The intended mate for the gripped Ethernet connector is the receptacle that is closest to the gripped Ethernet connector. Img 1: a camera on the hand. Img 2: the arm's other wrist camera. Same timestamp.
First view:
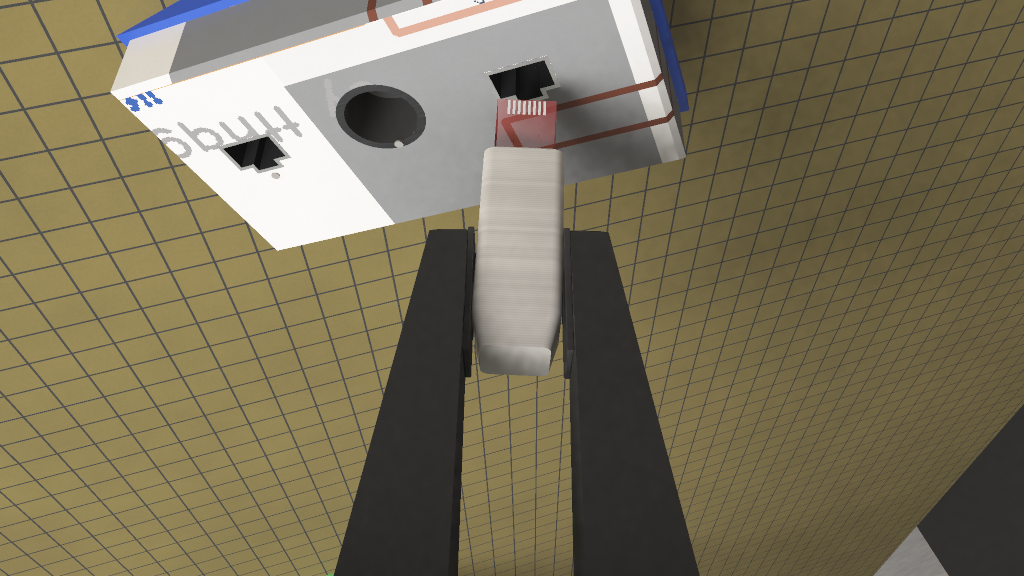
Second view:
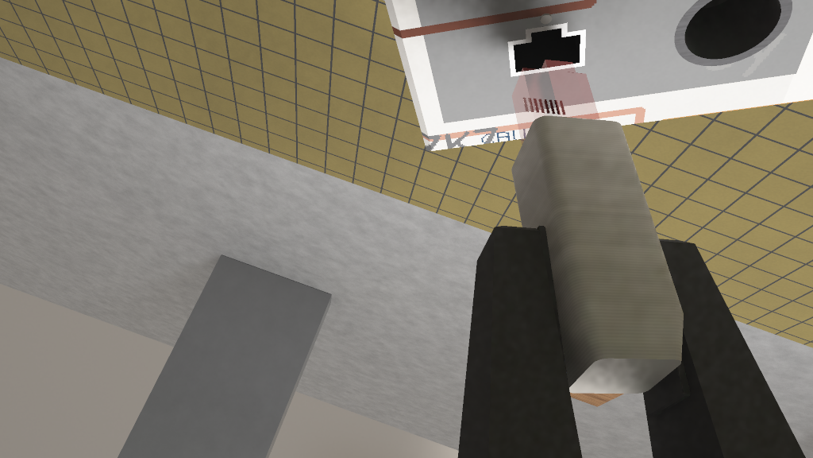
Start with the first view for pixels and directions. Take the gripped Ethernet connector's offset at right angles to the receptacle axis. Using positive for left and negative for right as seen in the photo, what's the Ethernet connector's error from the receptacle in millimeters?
-1.0 mm
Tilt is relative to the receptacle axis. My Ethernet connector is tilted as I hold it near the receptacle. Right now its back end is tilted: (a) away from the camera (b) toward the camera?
a
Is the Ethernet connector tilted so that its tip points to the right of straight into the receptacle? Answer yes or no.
yes
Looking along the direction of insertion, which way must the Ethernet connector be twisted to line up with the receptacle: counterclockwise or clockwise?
counterclockwise
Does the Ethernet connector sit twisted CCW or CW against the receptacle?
It sits twisted 21° CW.
